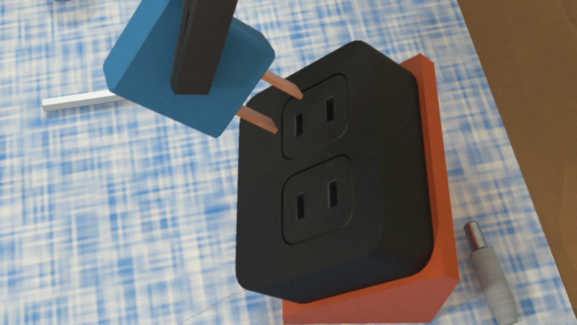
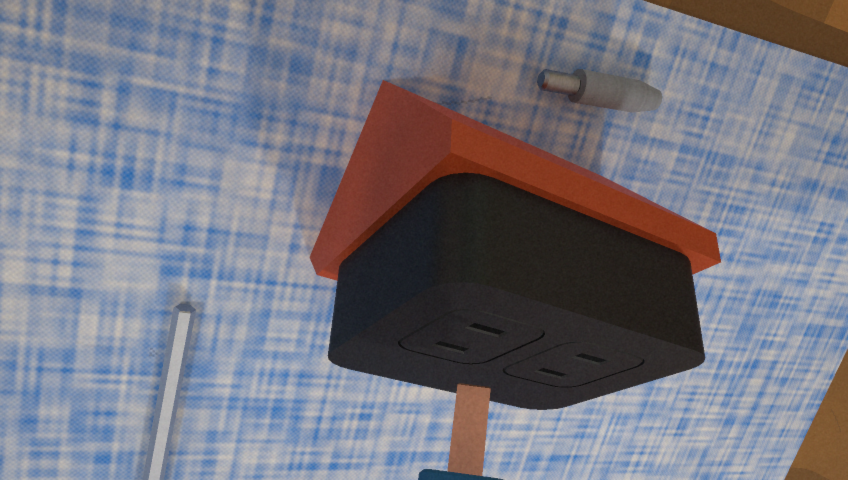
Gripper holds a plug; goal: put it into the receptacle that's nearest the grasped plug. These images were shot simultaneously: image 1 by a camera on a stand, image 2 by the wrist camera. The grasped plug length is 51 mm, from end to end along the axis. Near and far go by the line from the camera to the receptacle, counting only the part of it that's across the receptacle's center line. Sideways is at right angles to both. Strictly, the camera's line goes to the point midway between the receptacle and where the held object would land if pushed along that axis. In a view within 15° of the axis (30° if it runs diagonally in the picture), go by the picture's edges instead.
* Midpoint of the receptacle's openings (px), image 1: (313, 116)
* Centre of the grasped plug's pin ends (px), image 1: (286, 109)
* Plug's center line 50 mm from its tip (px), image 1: (137, 34)
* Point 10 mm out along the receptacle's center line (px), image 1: (290, 105)
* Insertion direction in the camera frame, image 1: [0.70, 0.31, 0.64]
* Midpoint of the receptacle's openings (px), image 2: (469, 339)
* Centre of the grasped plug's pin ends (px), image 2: (473, 394)
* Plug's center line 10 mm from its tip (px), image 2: (467, 445)
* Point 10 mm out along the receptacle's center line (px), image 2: (467, 387)
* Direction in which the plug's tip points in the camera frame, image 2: [0.13, -0.88, 0.45]
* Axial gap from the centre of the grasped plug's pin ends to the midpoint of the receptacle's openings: 10.9 mm
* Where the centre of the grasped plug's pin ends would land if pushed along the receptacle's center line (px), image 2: (474, 342)
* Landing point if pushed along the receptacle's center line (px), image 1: (311, 122)

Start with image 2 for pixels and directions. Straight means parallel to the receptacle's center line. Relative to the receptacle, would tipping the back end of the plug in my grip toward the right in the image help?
Yes

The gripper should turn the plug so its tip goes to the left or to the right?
So the tip goes to the left.

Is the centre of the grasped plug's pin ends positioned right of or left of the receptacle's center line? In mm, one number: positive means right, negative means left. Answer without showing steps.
1.1

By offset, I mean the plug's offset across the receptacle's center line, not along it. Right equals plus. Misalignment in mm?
1.1 mm

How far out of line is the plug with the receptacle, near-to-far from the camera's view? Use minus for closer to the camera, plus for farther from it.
+1.6 mm

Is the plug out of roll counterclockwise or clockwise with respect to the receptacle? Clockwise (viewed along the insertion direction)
Counterclockwise

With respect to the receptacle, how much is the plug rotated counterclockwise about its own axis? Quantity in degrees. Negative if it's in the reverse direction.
32
